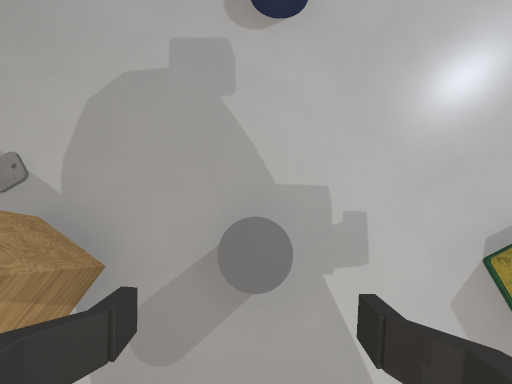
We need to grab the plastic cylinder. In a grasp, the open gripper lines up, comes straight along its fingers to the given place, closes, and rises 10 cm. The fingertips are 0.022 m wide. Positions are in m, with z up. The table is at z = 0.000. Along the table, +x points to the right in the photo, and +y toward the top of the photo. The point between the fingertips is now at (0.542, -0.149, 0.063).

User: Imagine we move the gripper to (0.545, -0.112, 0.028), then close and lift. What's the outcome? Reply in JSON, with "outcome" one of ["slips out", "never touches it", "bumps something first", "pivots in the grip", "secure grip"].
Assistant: {"outcome": "secure grip"}
